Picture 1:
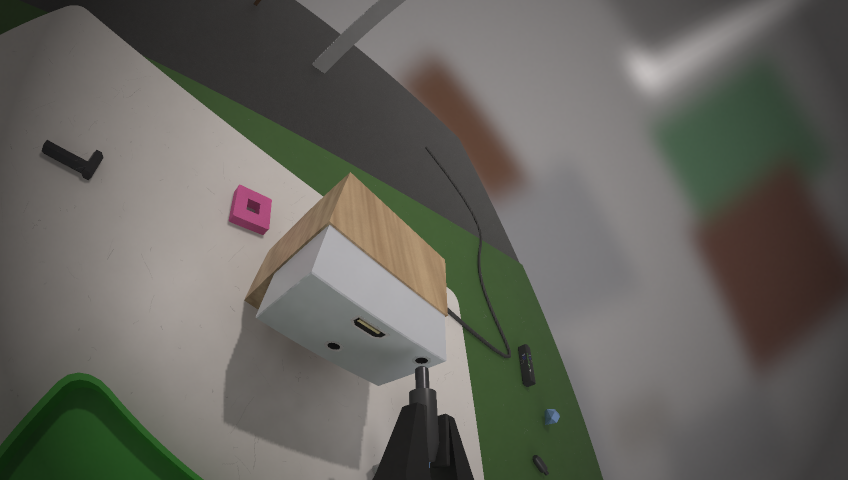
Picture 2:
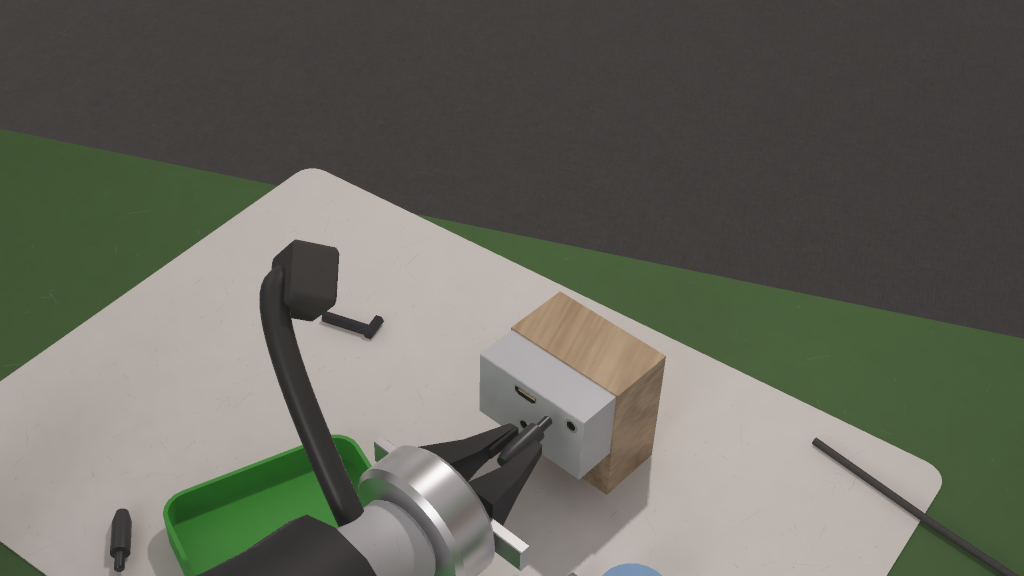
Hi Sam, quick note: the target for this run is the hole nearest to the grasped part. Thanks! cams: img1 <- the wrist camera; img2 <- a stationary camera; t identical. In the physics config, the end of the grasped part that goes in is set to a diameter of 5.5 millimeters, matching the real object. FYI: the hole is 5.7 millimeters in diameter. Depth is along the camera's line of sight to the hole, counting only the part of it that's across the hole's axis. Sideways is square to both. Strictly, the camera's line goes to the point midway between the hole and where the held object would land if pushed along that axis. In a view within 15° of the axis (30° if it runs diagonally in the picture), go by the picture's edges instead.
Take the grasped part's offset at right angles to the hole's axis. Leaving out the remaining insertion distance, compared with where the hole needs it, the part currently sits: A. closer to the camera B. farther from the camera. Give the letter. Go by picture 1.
A

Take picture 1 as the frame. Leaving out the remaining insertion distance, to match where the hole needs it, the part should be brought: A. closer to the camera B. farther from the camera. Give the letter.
B
